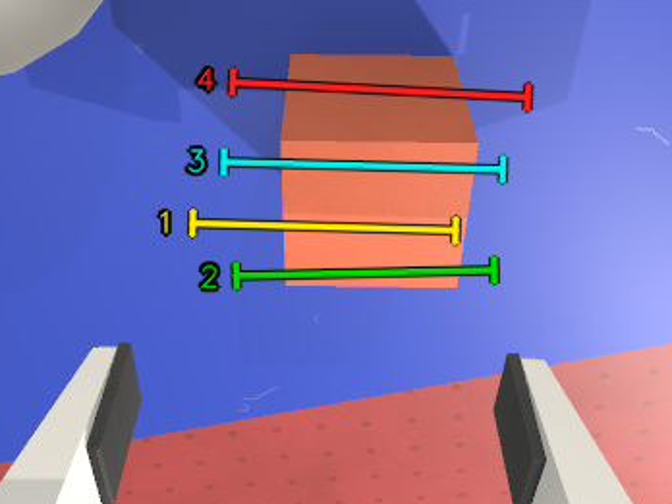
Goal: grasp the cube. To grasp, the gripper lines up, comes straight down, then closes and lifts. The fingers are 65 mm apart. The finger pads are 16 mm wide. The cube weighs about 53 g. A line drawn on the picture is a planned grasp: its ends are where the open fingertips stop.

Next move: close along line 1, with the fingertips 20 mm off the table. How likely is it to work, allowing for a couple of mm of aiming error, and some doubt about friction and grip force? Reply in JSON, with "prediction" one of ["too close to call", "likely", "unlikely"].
{"prediction": "likely"}
